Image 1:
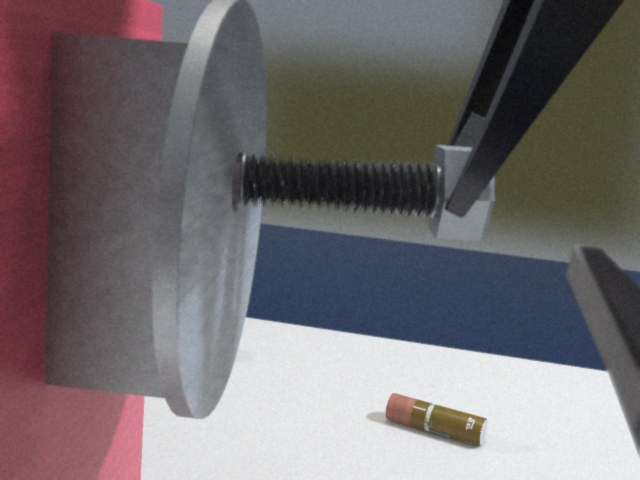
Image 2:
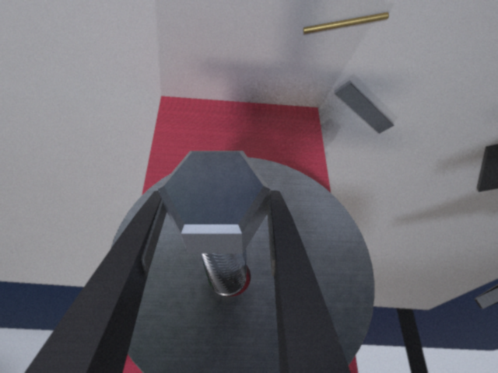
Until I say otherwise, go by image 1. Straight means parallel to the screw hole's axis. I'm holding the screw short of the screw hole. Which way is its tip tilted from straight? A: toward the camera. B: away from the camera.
A

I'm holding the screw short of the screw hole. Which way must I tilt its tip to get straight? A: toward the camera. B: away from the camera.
B

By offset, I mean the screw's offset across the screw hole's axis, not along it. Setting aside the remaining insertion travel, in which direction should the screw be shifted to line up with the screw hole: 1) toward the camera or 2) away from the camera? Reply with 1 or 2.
1

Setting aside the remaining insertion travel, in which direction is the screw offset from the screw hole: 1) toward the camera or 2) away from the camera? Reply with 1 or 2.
2

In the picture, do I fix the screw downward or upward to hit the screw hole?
Fix it downward in the picture.

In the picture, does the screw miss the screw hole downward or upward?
It misses upward in the picture.

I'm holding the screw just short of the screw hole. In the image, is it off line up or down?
up

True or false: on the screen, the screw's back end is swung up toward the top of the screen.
True
